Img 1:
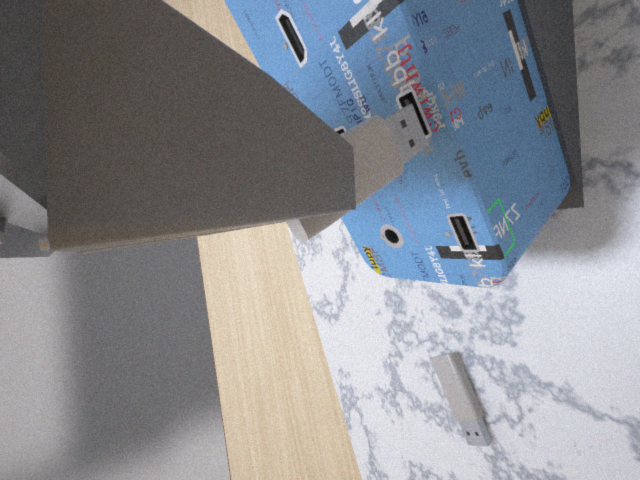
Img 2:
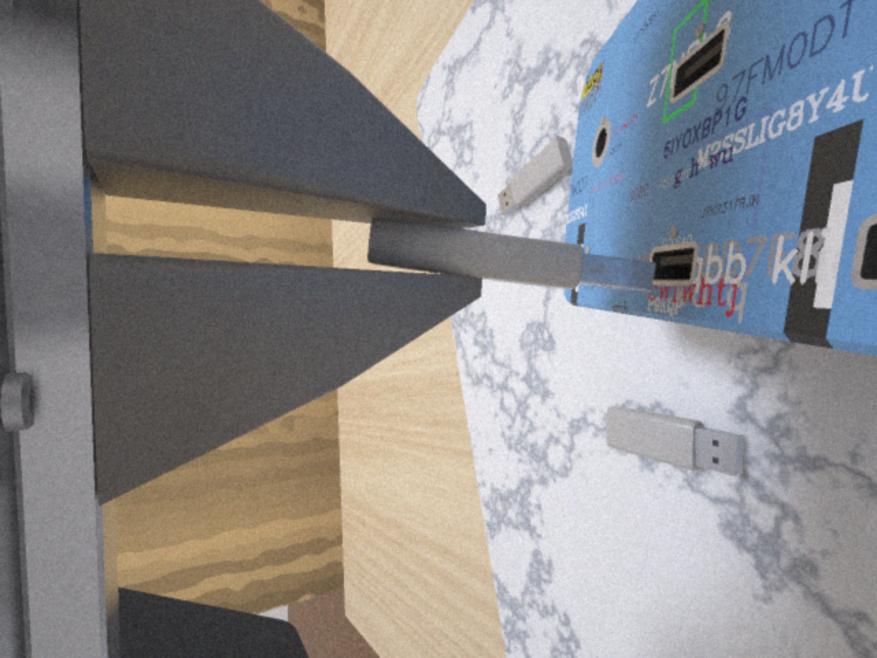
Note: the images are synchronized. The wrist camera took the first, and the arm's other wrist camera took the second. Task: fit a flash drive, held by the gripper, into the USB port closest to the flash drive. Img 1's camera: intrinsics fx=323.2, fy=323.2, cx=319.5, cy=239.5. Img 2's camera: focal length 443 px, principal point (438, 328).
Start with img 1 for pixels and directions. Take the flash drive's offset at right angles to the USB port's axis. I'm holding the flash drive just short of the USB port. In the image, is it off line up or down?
down

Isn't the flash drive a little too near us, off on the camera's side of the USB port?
Yes

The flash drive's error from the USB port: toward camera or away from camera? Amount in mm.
Toward camera, 1.9 mm.

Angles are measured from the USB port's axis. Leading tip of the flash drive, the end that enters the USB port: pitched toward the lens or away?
Toward the lens

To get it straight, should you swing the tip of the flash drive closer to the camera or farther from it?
farther

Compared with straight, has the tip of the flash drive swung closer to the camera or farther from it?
closer
